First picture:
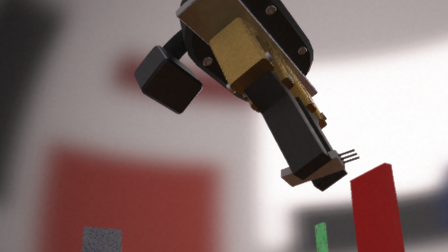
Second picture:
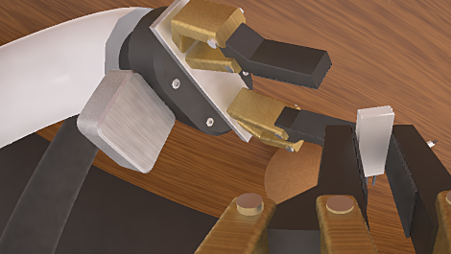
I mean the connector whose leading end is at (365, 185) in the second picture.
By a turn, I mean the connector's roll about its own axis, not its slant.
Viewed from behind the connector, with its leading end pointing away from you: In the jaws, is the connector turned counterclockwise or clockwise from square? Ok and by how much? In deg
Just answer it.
counterclockwise, 11°

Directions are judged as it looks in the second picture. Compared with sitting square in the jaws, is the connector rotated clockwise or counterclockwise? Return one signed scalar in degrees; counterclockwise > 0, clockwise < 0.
11
